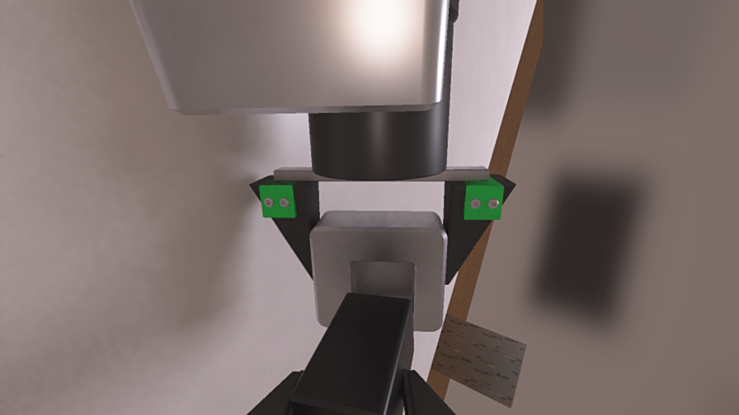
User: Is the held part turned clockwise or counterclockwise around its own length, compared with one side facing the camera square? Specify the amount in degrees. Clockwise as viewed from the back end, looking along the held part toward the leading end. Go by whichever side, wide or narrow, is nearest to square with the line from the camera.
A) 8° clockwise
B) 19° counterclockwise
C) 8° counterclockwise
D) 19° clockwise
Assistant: B
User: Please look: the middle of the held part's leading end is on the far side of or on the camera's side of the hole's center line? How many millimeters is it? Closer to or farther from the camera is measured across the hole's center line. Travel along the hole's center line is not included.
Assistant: Far side, 3 mm
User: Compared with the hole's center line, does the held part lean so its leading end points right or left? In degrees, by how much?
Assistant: Right, 10°
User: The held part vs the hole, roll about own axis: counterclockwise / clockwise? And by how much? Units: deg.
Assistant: Counterclockwise, 3°
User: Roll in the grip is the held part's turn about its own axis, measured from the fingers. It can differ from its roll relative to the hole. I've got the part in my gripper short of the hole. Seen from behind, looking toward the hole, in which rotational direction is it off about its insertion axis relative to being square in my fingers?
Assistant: Counter-clockwise
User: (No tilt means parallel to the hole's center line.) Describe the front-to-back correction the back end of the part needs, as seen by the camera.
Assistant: Leaning toward the camera
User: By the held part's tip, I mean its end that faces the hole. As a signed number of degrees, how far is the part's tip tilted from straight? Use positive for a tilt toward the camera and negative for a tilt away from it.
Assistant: +5°
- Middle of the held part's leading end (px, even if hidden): (380, 321)
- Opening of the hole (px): (382, 291)
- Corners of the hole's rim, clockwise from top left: (349, 261), (415, 263), (413, 319), (352, 317)
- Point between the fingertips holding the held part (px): (354, 381)
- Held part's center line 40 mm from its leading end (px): (352, 403)
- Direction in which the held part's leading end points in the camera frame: [0.27, -0.36, 0.89]
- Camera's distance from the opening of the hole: 16.4 cm
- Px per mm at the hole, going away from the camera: 1.7
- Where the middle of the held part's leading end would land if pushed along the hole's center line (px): (382, 296)
